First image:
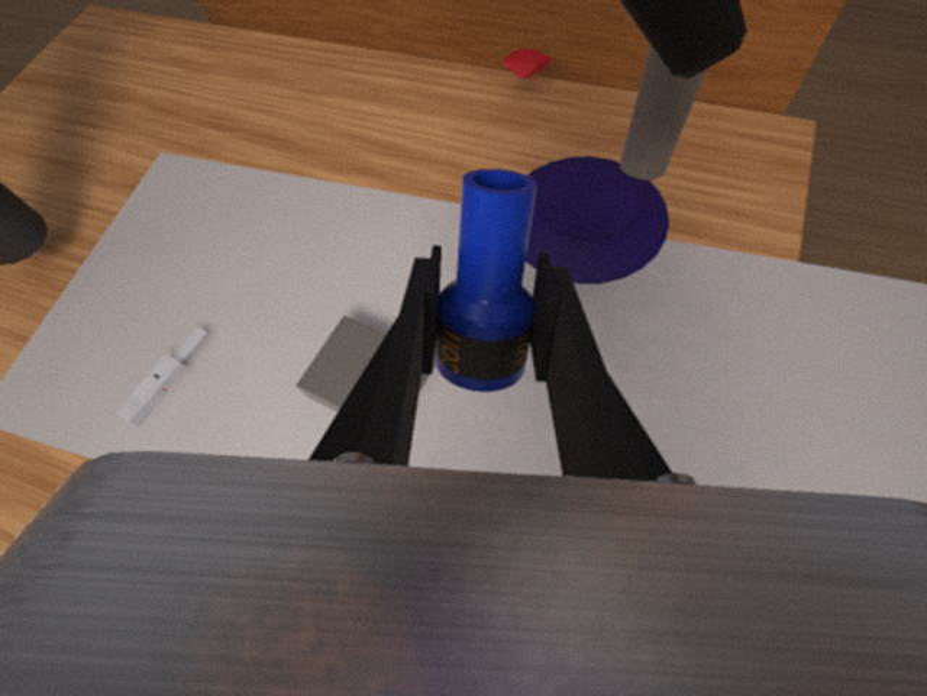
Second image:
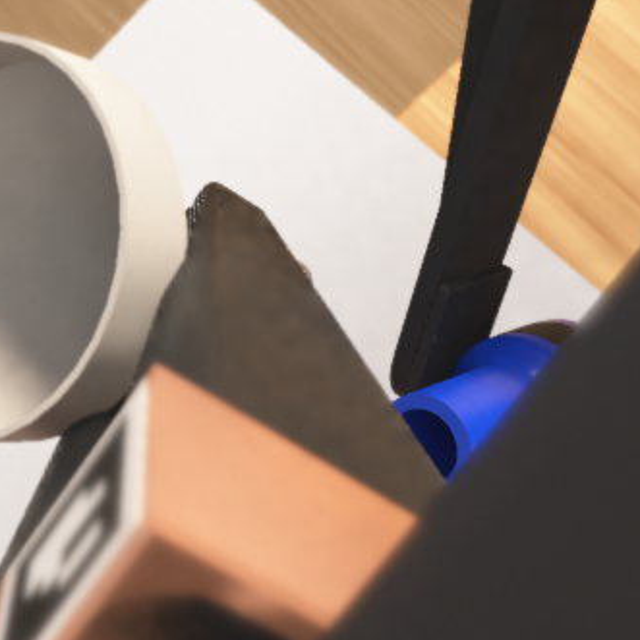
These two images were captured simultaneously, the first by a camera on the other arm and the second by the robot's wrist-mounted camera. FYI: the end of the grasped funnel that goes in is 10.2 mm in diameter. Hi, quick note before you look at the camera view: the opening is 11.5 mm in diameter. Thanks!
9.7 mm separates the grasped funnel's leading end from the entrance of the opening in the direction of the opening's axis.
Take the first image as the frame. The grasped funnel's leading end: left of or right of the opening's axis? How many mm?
right, 26.7 mm
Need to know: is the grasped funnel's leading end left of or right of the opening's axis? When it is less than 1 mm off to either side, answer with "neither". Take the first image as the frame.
right
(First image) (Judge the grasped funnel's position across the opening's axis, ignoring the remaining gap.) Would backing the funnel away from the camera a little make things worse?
No
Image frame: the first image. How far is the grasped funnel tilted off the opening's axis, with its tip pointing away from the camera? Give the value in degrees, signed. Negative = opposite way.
13
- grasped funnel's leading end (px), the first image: [642, 167]
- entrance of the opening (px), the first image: [499, 180]
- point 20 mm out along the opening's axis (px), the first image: [510, 77]
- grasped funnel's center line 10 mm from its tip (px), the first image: [660, 111]
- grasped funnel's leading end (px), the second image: [288, 286]
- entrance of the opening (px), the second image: [421, 447]
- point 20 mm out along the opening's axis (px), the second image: [348, 479]
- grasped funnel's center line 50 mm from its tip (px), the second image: [78, 254]
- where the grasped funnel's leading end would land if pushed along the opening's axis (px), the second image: [325, 278]
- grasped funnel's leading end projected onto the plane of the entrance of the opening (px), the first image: [628, 218]
